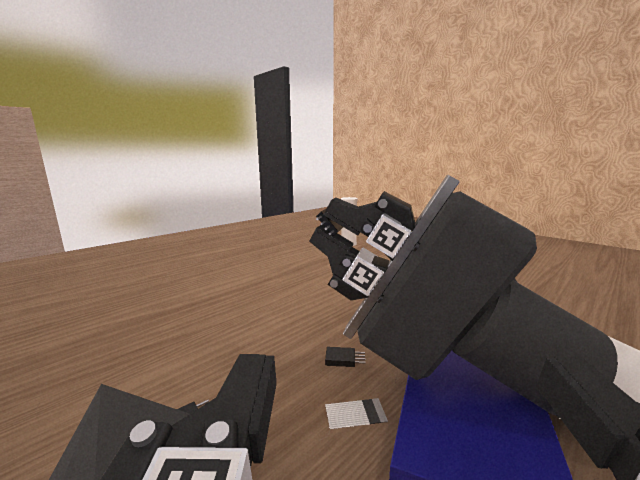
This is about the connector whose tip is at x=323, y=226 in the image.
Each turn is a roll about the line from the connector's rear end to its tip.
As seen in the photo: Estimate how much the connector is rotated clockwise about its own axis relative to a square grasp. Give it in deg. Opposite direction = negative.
19

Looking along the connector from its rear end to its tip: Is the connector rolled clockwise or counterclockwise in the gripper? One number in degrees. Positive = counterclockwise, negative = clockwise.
19
